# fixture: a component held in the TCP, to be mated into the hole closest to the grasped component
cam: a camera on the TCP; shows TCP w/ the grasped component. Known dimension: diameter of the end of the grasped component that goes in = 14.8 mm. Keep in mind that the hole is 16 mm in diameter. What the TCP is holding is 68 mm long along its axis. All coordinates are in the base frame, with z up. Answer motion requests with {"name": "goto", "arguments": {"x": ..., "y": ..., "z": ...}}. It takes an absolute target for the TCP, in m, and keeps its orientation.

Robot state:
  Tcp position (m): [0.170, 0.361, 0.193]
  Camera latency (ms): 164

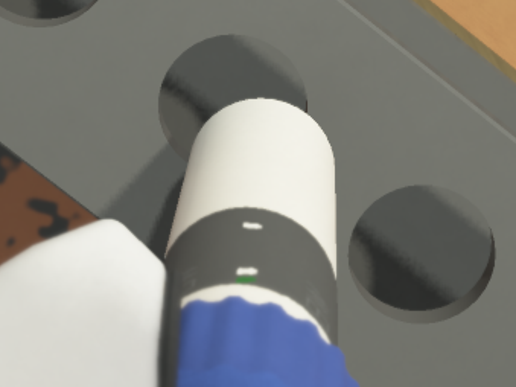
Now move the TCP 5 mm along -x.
{"name": "goto", "arguments": {"x": 0.165, "y": 0.361, "z": 0.193}}

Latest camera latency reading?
164 ms
